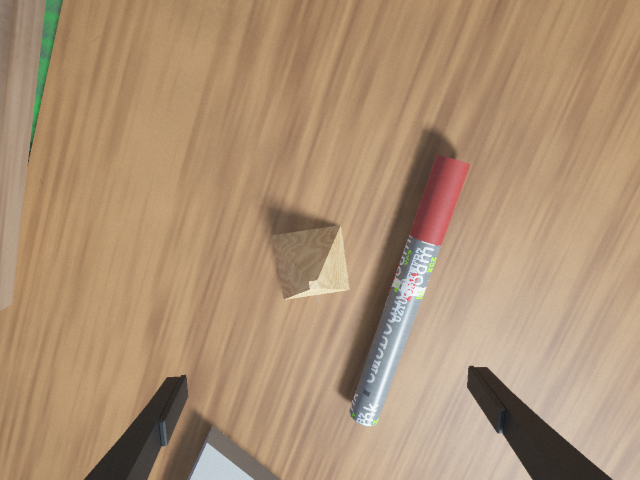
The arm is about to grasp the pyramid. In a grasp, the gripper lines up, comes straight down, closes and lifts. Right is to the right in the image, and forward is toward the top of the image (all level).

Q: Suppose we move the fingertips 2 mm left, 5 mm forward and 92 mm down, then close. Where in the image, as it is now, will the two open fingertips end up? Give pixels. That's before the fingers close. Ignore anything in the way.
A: (231, 265) and (391, 262)

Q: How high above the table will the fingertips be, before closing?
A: 22 mm

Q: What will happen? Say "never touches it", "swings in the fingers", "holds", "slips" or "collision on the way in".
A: holds
